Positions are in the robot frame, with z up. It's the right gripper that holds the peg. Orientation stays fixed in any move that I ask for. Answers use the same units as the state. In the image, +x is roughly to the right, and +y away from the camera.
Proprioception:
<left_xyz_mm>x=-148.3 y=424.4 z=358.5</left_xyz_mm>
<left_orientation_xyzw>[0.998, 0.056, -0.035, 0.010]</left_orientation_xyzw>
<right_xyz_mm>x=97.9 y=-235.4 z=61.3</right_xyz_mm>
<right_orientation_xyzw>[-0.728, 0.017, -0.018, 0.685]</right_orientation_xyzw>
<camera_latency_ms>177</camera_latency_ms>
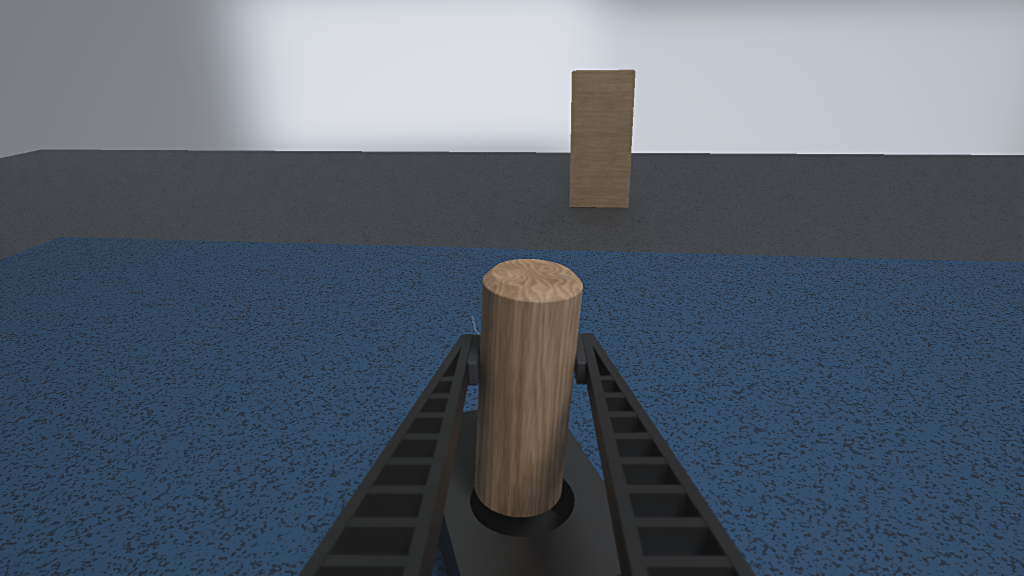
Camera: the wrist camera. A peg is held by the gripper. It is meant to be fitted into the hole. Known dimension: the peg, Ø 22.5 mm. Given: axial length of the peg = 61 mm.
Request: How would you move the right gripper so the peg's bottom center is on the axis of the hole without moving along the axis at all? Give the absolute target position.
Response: x=99.0 y=-237.0 z=61.3

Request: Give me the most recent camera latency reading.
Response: 177 ms
